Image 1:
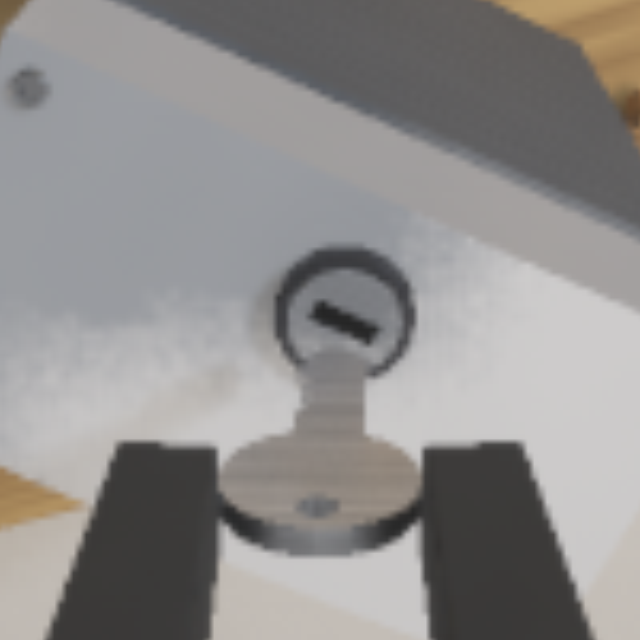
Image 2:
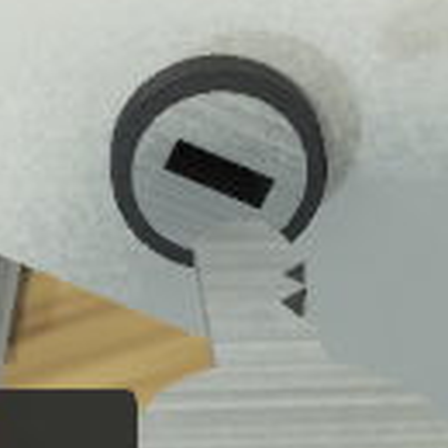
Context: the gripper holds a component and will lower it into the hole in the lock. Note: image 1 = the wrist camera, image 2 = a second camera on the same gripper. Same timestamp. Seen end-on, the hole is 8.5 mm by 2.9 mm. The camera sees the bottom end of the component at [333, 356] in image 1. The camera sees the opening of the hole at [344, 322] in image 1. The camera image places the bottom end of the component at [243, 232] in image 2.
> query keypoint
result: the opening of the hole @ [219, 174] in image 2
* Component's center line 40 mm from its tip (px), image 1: [315, 536]
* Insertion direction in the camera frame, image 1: [0.02, -0.29, 0.96]
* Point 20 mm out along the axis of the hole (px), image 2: [237, 292]
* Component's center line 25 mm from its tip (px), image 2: [282, 407]
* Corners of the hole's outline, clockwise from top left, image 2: [178, 137], [275, 179], [259, 209], [162, 168]
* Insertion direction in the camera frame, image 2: [-0.02, -0.33, 0.94]
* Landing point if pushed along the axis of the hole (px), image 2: [234, 176]
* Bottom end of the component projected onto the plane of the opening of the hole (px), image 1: [334, 321]

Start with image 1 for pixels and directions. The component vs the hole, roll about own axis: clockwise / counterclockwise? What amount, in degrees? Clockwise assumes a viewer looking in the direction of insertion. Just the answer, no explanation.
Counterclockwise, 25 deg

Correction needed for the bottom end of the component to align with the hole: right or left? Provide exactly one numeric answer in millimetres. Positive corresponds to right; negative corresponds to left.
+1.2

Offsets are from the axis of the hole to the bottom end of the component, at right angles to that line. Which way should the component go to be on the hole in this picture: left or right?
right

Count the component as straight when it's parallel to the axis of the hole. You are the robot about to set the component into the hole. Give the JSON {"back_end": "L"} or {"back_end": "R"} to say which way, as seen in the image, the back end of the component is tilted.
{"back_end": "L"}

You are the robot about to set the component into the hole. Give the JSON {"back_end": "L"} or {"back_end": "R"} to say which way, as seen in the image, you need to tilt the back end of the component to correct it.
{"back_end": "R"}
